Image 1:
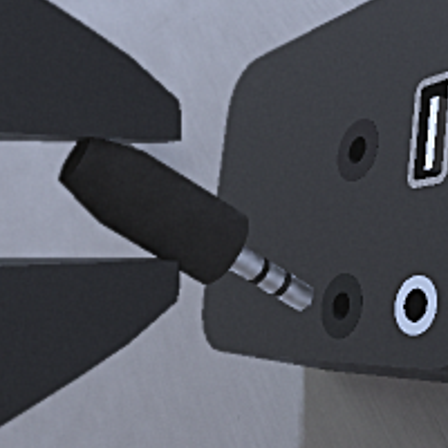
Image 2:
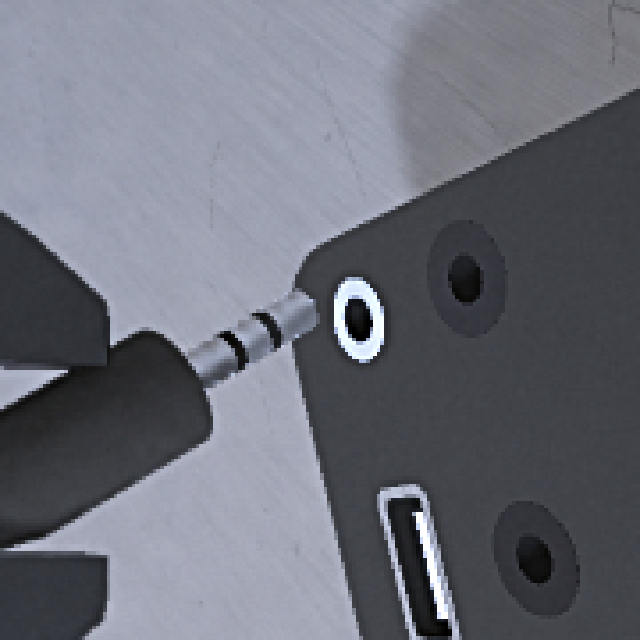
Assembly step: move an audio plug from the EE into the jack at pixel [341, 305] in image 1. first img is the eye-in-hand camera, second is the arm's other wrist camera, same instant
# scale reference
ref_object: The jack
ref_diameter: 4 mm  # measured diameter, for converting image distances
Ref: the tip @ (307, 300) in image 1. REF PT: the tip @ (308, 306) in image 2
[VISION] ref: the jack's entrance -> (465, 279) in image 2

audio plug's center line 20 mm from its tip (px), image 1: (183, 224)
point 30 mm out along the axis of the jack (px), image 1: (145, 266)
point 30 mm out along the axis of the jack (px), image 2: (123, 342)
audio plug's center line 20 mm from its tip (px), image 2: (109, 422)
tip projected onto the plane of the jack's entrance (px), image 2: (411, 287)
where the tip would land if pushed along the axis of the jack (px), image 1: (371, 313)
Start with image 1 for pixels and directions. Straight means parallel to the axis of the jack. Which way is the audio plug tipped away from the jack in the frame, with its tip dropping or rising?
dropping
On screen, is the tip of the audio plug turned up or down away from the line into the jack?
down
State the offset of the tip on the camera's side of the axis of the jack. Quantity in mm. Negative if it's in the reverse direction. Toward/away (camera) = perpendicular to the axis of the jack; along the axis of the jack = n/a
6.9
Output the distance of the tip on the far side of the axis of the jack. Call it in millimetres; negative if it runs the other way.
-6.9
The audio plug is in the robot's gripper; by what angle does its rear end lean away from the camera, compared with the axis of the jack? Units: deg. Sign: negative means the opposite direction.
0
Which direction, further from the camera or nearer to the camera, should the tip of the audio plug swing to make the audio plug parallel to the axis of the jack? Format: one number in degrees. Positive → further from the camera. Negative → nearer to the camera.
0
